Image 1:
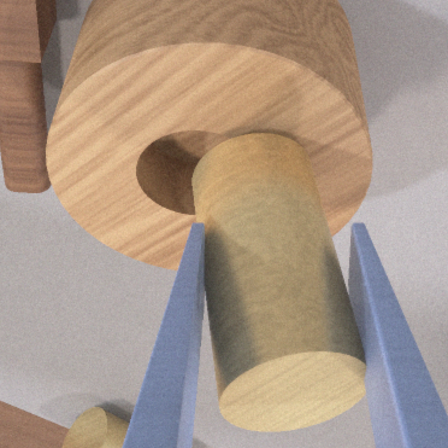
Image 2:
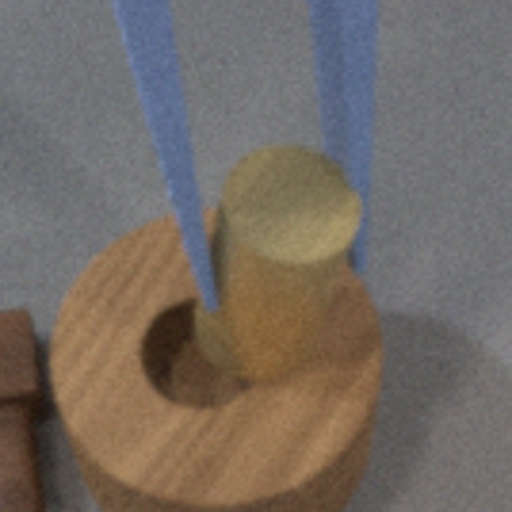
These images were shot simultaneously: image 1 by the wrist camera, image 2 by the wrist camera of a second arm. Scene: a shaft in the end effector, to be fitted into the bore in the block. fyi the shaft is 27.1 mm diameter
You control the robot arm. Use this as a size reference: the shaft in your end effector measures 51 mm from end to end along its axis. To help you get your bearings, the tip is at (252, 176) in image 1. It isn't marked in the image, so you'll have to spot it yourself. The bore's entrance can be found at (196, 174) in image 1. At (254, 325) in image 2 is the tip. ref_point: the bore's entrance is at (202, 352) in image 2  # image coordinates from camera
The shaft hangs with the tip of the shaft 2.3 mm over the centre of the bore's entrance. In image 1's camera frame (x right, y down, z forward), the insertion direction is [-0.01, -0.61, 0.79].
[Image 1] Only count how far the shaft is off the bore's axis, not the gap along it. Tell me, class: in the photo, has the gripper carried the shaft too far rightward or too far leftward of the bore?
It has carried it too far rightward.
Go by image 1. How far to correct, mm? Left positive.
13 mm
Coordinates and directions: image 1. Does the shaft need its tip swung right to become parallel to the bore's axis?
yes
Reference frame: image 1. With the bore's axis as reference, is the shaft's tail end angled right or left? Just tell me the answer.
right
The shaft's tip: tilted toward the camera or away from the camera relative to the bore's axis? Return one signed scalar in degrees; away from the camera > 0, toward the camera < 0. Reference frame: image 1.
-1
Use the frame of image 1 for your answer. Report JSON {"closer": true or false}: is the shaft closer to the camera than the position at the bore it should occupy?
{"closer": true}
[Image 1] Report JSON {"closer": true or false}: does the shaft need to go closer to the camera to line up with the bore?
{"closer": false}
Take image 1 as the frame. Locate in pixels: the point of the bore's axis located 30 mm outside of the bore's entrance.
(187, 286)
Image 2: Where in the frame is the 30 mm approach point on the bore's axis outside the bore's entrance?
(195, 286)
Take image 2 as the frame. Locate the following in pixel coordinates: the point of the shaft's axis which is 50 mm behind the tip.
(291, 204)
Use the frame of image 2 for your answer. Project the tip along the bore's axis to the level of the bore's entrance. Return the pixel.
(254, 330)
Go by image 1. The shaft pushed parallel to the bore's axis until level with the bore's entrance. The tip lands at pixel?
(252, 168)
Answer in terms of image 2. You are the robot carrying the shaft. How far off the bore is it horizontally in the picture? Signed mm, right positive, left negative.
+12 mm
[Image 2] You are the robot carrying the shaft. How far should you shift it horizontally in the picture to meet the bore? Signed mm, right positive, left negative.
-12 mm
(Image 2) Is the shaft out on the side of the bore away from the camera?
Yes
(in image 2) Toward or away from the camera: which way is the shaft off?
Away from the camera
